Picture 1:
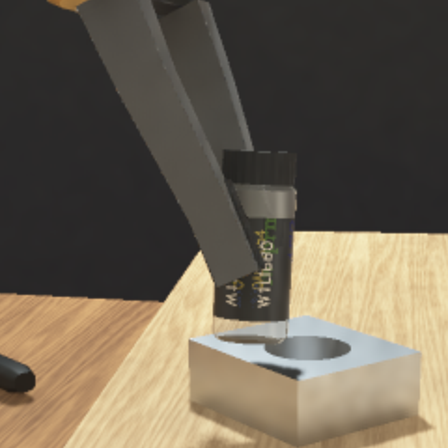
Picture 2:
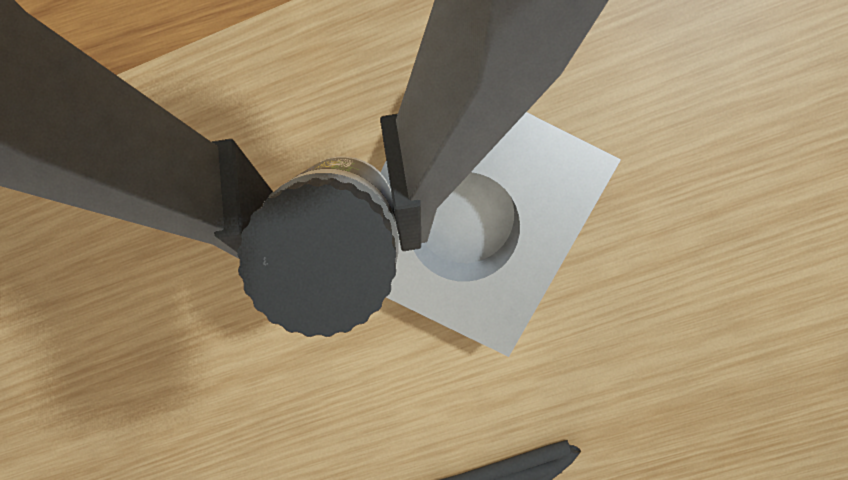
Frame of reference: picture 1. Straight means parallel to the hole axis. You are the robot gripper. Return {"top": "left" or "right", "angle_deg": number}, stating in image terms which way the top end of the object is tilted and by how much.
{"top": "right", "angle_deg": 3}
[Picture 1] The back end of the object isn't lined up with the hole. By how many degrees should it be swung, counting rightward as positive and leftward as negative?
-3°
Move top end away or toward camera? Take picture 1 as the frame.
toward
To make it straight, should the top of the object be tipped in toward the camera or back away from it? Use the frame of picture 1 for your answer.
It should be tipped 8 degrees in toward the camera.
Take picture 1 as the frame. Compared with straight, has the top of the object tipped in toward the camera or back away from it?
It has tipped 8 degrees back away from the camera.
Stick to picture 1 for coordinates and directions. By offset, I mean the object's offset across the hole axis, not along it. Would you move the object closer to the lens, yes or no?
No
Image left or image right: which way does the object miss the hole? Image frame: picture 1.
Image left
